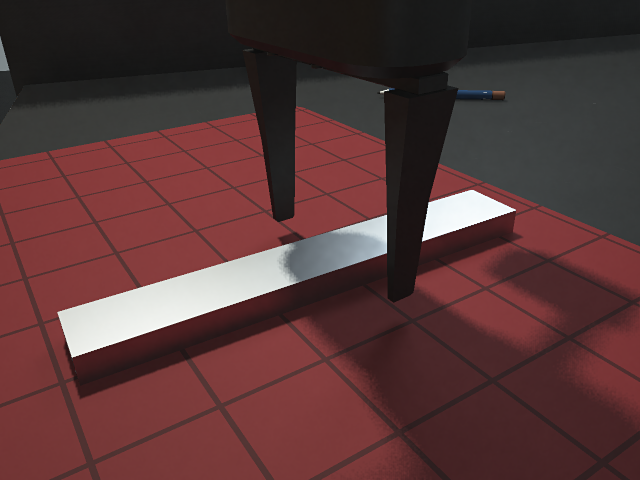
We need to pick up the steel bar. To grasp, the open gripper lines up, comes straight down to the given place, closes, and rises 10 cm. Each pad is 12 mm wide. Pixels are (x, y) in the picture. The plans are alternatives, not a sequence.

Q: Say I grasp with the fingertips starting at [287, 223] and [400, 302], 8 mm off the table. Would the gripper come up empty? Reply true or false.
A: false

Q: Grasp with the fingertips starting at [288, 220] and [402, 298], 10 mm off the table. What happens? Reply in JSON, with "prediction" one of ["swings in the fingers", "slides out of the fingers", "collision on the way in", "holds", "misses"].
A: {"prediction": "holds"}

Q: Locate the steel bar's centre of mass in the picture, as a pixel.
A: [319, 266]

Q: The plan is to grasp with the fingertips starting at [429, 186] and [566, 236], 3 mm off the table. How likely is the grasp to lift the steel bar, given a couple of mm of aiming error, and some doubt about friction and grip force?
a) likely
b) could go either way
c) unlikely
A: c

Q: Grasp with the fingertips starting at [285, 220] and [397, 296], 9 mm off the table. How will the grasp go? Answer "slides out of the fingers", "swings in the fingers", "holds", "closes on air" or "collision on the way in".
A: holds

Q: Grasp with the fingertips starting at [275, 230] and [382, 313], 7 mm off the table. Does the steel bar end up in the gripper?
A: Yes.
